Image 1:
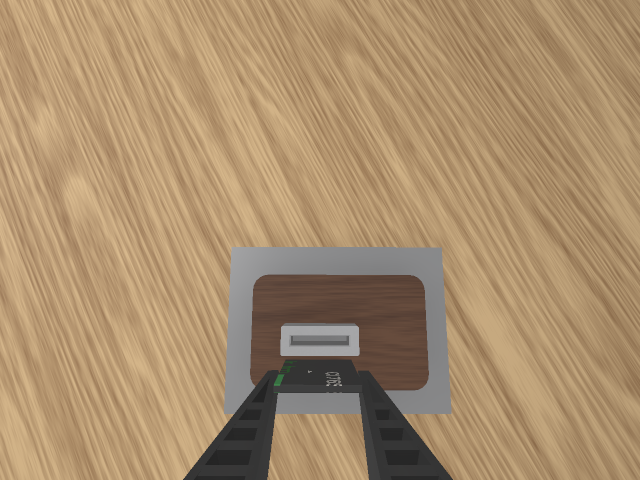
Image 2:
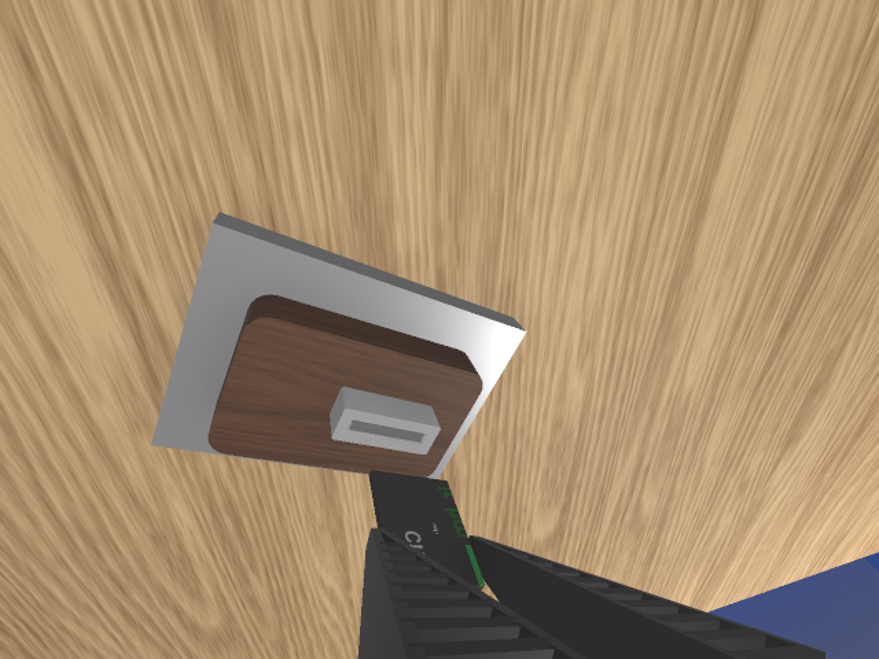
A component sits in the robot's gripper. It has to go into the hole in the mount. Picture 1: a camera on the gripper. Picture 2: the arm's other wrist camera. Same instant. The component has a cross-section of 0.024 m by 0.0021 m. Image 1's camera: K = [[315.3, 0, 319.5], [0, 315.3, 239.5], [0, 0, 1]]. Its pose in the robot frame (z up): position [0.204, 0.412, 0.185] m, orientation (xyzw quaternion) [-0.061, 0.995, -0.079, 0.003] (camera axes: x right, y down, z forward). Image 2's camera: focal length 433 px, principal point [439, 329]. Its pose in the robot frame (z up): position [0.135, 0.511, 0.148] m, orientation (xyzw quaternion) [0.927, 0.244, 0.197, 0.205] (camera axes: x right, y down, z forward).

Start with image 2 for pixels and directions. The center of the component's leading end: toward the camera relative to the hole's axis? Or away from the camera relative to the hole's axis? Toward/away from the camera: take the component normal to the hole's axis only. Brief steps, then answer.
Leading end at [409, 477], hole at [388, 433]
Gap along the axis ≈ 22.9 mm
Pushed straight in, it lands at [394, 424]
Its miss has a component of 6.7 px toward the camera
Scale that way ≈ 2.27 px/mm
Offset = 6.7 / 2.27 = 3.0 mm
Final answer: toward
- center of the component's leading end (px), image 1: [318, 362]
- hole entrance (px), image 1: [319, 340]
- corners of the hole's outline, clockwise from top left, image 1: [290, 336], [349, 336], [349, 345], [290, 345]
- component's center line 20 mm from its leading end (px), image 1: [318, 376]
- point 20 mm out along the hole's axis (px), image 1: [320, 349]
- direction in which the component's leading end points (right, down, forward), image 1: [0.00, 0.16, 0.99]
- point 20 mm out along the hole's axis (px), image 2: [399, 479]
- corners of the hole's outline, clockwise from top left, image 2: [353, 421], [425, 435], [420, 443], [348, 431]
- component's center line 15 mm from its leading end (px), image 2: [421, 522]
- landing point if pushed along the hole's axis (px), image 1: [318, 350]
